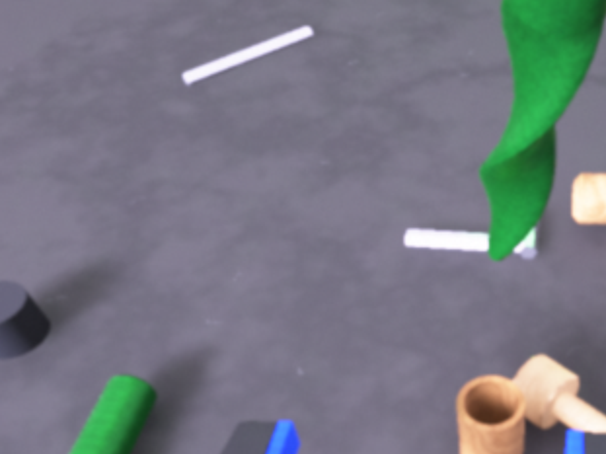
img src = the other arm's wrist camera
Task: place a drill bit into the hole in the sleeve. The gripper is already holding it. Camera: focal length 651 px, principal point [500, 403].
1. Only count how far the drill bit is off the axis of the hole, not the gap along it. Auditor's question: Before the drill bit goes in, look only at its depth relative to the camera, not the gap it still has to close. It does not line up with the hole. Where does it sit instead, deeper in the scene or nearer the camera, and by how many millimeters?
Deeper in the scene, 9.2 mm

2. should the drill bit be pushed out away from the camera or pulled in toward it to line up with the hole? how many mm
pulled in toward the camera, 9.2 mm

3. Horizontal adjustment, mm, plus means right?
-2.7 mm

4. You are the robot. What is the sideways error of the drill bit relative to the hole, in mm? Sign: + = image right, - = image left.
+2.7 mm

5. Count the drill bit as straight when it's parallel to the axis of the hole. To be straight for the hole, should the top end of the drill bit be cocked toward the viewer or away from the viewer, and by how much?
Away from the viewer, 20.3°

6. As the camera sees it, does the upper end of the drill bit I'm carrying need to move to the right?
No

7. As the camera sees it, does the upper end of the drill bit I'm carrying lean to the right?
Yes

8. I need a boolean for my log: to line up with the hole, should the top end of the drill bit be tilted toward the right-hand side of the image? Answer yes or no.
no
